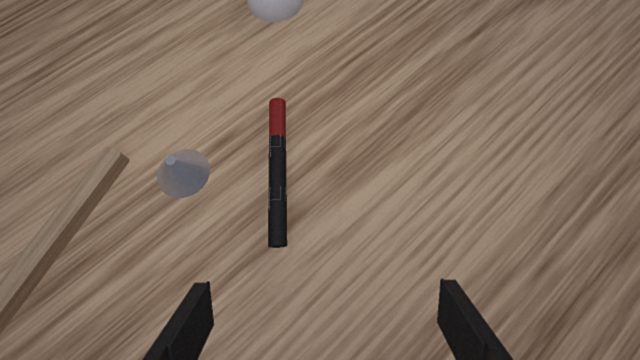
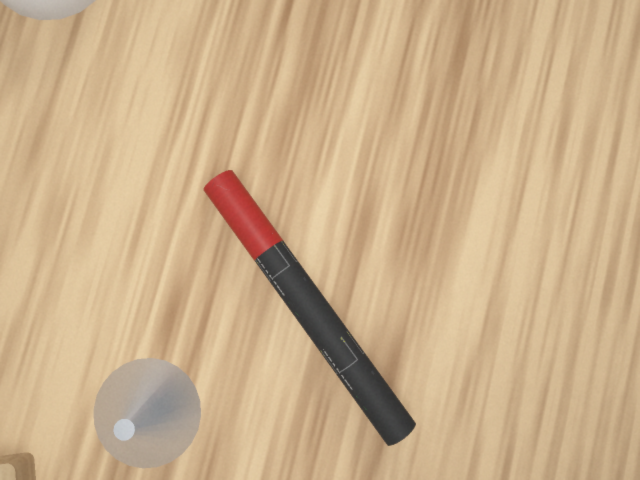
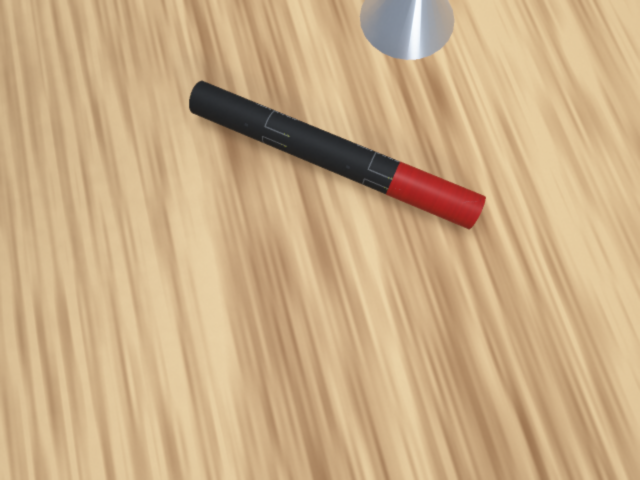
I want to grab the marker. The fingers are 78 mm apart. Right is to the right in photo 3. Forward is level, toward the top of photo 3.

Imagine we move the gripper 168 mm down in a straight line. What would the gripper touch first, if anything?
The table
